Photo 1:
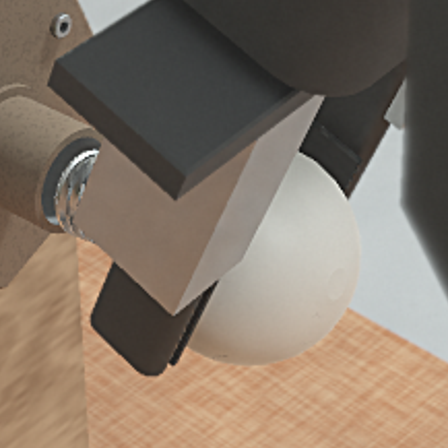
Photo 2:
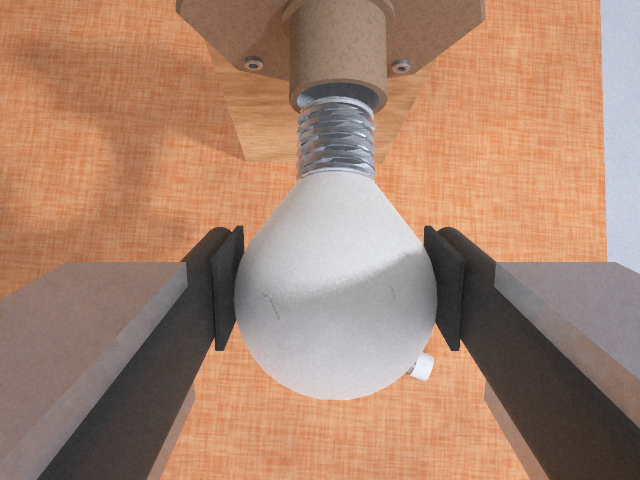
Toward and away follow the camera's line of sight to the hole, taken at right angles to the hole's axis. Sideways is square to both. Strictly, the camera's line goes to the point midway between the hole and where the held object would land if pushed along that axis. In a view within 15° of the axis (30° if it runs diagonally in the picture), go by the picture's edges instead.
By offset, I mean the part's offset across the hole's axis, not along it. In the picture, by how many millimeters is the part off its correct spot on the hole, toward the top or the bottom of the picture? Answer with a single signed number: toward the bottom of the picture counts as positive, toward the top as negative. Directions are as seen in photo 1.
+1.0 mm
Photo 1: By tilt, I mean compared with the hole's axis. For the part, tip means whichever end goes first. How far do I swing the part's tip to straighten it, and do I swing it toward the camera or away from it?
6°, toward the camera
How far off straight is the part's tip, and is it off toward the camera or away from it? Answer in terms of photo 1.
6°, away from the camera
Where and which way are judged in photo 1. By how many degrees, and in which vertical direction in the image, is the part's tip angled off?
5° down
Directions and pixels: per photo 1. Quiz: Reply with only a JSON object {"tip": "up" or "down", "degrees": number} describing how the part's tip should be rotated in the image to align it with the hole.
{"tip": "up", "degrees": 5}
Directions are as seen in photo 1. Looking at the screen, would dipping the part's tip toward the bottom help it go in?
No
